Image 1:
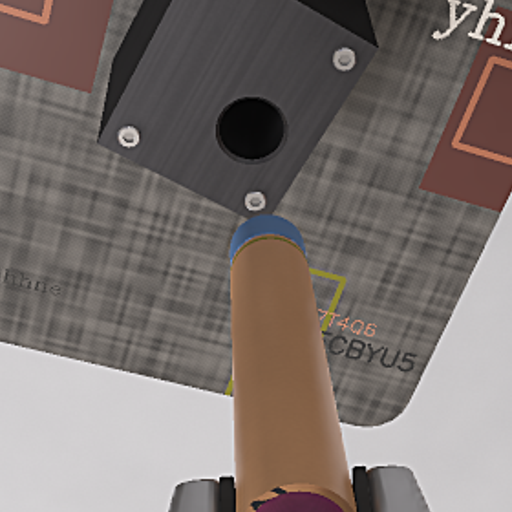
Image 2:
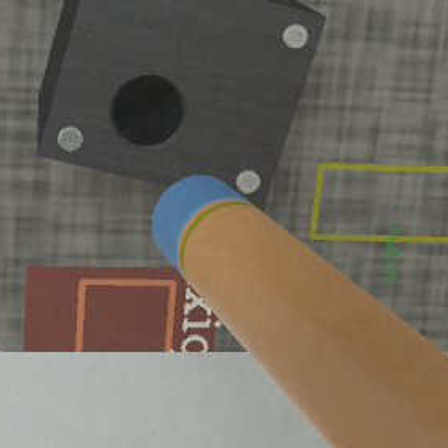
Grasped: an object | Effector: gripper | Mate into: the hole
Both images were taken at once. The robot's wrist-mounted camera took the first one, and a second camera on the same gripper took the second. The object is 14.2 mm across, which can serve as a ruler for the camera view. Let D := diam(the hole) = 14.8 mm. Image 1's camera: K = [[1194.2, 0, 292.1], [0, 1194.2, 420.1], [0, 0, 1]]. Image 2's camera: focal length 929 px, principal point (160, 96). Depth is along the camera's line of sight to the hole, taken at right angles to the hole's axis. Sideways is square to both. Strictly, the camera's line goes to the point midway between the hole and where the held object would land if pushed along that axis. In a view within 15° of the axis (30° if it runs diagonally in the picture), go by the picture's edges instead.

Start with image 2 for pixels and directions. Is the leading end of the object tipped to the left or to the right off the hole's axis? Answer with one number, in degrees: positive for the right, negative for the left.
-11

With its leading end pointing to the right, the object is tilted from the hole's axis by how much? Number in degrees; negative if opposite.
-11

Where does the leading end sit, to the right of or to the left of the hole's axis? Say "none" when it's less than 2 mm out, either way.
none

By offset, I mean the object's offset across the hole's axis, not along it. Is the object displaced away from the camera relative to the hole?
Yes

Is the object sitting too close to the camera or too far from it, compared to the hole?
Too far
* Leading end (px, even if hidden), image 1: (267, 249)
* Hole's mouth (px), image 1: (251, 131)
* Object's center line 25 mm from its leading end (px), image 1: (272, 296)
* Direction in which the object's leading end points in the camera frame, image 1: [-0.05, -0.45, 0.89]
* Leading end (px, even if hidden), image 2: (194, 218)
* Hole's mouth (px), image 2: (148, 113)
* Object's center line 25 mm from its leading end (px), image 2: (261, 281)
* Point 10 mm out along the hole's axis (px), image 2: (153, 126)
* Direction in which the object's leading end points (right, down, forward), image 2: [-0.31, -0.20, 0.93]
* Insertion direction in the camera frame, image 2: [-0.12, -0.25, 0.96]
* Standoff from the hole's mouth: 54.5 mm
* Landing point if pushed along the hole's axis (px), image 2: (153, 120)
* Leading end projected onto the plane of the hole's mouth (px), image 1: (259, 128)

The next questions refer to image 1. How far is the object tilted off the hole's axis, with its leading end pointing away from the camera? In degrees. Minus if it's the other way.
11

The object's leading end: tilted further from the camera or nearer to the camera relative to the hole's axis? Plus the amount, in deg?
Further, 11°

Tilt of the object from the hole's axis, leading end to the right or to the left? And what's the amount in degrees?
Left, 1°

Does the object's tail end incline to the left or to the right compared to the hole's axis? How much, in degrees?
Right, 1°
